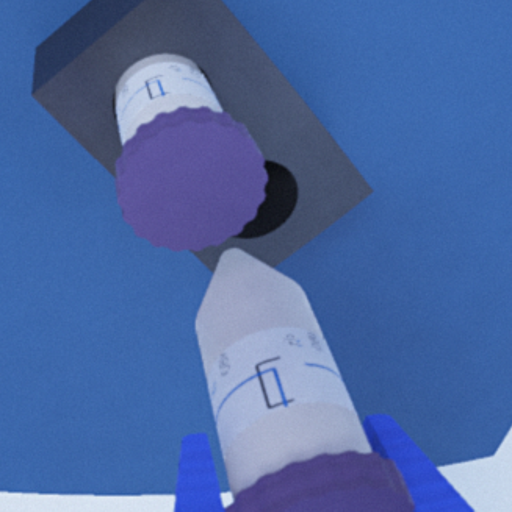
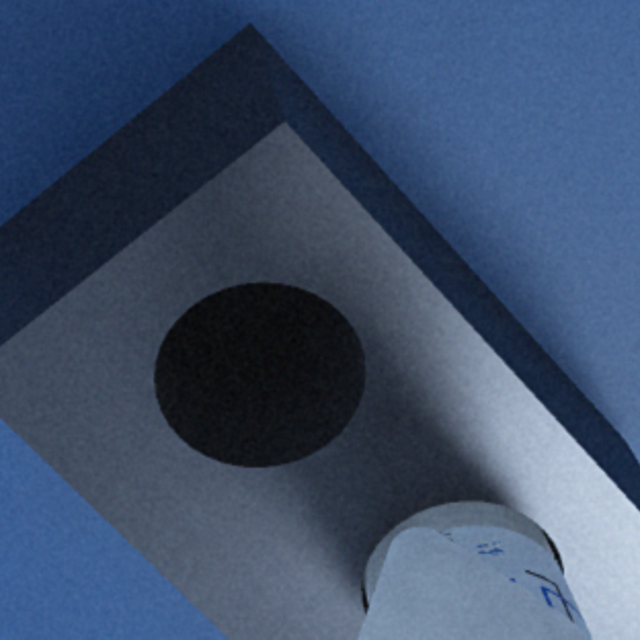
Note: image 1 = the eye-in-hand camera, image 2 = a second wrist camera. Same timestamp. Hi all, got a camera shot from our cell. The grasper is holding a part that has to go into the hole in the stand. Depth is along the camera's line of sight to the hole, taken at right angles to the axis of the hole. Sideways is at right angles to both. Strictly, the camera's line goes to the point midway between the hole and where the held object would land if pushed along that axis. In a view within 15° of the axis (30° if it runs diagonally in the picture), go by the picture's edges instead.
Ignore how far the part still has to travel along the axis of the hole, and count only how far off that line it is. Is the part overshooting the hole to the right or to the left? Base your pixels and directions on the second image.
right

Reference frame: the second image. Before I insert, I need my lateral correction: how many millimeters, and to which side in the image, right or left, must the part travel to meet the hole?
11.3 mm, left

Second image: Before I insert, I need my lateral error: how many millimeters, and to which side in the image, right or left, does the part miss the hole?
11.3 mm, right

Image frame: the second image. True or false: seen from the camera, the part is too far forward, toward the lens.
False

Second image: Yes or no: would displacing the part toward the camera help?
Yes
